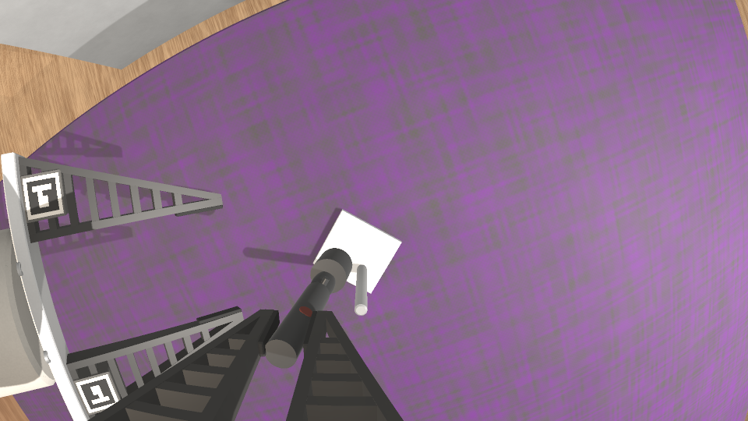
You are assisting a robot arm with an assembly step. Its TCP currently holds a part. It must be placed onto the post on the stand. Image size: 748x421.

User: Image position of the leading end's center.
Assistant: (335, 263)

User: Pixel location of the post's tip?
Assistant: (360, 310)

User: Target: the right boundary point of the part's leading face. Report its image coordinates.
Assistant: (352, 266)

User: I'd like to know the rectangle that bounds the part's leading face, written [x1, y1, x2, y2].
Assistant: [319, 247, 352, 279]

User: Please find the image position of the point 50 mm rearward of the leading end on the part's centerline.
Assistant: (306, 310)

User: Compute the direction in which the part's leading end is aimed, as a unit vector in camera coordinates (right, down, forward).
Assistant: [0.10, -0.18, 0.98]

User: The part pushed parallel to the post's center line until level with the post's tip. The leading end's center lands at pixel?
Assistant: (337, 257)

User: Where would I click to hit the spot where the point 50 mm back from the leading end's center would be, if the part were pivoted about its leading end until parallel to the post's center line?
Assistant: (324, 311)

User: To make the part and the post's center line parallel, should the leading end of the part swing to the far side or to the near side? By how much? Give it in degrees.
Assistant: far side, 1°

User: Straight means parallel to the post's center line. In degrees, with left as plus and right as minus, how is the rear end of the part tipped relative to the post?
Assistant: +7°

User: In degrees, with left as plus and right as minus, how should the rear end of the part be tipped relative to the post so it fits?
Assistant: -7°

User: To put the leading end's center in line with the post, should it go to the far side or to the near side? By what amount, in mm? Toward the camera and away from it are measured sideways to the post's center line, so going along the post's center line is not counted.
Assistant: far side, 27.0 mm

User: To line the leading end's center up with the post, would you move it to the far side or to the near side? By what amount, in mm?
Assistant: far side, 27.0 mm

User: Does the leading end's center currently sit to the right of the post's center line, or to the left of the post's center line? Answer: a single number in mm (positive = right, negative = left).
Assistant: -14.3

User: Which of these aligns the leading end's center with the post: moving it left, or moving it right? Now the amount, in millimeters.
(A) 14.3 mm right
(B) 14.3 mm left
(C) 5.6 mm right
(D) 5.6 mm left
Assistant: A

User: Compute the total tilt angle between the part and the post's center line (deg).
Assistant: 7°
